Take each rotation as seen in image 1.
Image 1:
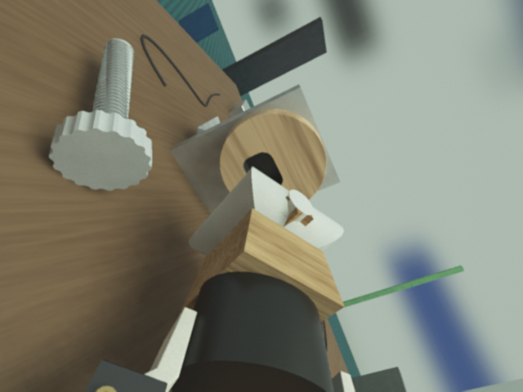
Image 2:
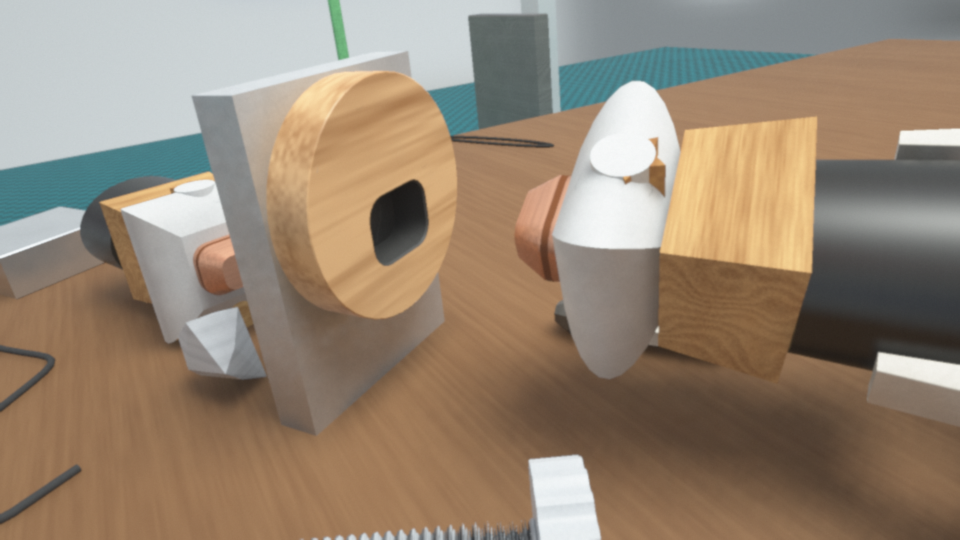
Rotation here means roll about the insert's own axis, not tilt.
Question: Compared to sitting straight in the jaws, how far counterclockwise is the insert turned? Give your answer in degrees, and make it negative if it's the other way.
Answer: -9
